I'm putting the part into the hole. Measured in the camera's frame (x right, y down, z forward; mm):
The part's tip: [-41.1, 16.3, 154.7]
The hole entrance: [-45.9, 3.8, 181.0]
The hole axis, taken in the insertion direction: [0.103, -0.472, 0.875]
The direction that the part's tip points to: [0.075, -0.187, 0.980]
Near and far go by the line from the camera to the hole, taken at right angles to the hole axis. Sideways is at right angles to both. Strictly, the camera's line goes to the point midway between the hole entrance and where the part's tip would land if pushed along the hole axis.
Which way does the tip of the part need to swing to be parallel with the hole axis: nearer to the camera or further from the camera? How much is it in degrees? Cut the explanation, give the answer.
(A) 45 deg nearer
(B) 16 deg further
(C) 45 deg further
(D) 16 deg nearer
D
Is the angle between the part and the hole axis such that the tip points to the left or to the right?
right
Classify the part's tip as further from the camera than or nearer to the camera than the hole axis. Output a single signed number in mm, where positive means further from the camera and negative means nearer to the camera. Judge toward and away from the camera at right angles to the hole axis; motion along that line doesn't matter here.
-5
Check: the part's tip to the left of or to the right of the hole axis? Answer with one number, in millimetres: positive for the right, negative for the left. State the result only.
6
